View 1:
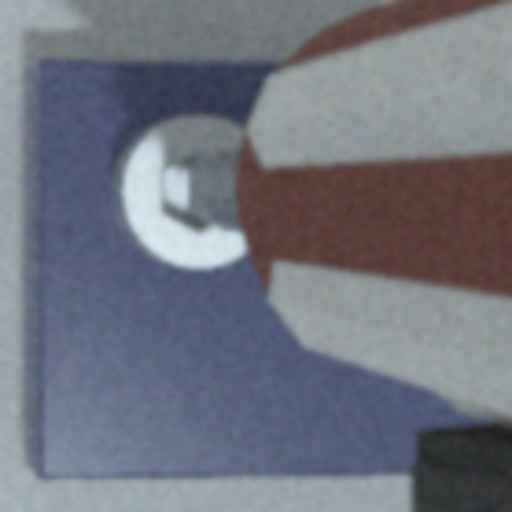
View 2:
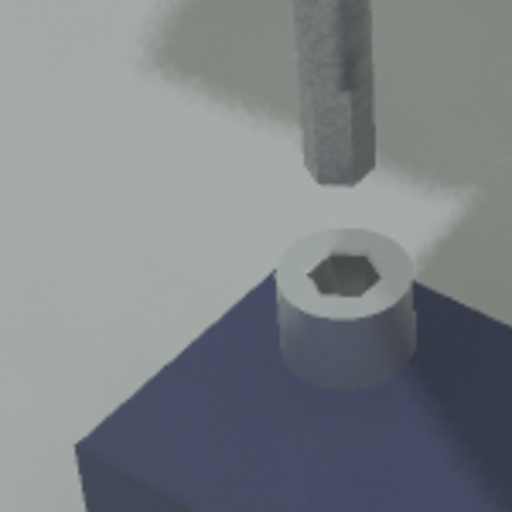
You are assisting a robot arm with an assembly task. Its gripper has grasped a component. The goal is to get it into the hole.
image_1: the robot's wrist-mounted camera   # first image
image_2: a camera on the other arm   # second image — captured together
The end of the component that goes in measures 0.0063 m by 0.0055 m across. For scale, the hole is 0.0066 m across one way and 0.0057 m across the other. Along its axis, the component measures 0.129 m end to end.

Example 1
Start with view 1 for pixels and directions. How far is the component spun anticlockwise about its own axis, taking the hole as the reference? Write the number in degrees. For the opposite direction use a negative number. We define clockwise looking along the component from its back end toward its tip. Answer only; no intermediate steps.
0
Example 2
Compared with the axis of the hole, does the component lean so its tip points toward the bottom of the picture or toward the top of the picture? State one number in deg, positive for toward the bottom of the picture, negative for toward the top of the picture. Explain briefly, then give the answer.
Tip at (222, 190)
50 mm back along its center line: (374, 189)
If it were straight, that would be at (375, 183)
The difference has a component of 5.4 px toward the bottom of the picture
At about 18.26 px/mm, that's 5.4 / 18.26 = 0.3 mm
Its back end leans asin(0.3 / 50) = 0° that way
Answer: 0
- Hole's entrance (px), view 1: (199, 191)
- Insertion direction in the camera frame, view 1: [-0.09, 0.01, 1.00]
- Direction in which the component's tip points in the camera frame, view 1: [-0.09, 0.00, 1.00]
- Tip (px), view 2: (339, 168)
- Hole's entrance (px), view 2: (344, 272)
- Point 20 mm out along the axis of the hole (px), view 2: (336, 83)
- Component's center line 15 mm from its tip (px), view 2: (332, 16)
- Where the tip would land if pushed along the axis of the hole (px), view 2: (344, 272)
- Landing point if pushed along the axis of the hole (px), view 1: (199, 191)
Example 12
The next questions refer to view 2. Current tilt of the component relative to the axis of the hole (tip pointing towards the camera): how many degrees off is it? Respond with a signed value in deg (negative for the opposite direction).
0
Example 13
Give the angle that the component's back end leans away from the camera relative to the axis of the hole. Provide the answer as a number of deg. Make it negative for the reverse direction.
0
